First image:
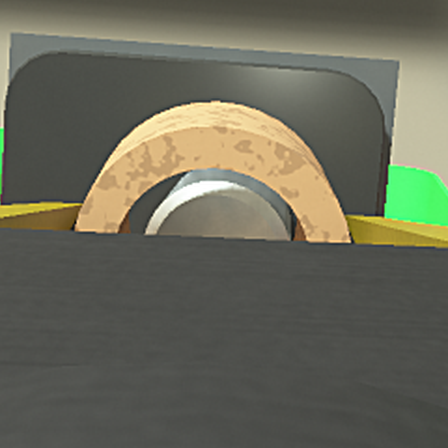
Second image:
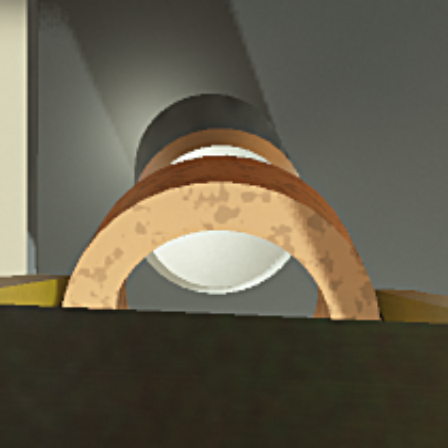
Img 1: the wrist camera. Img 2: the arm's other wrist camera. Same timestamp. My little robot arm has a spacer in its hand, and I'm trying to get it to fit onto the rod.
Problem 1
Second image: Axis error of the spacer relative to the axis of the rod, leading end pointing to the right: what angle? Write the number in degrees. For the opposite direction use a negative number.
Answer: +4

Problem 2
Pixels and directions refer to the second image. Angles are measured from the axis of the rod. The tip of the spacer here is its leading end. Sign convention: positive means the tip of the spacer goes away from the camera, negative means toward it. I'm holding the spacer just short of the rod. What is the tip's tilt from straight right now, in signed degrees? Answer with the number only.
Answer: 7

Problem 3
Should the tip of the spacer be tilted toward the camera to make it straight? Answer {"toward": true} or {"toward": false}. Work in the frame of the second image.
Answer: {"toward": true}

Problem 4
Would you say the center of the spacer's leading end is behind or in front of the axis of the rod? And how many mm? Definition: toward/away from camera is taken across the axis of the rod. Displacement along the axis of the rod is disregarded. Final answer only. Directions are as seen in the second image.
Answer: 8.1 mm behind

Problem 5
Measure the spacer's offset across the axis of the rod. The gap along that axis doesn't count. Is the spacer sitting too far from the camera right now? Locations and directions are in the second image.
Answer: Yes
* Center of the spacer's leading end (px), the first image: (212, 219)
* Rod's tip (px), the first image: (215, 258)
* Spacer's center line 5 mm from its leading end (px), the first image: (212, 230)
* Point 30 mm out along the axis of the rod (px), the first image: (192, 324)
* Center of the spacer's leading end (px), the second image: (221, 289)
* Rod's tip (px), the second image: (220, 218)
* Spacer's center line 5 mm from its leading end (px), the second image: (221, 302)
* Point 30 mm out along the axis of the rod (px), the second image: (239, 315)
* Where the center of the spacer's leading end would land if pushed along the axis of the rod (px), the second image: (218, 270)
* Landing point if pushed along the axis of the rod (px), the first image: (216, 210)

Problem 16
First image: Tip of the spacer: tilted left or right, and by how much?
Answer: Left by 7°

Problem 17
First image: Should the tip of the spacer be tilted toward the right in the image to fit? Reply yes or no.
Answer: yes

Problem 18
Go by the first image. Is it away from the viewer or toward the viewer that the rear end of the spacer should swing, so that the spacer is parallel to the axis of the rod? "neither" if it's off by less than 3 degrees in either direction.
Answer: Toward
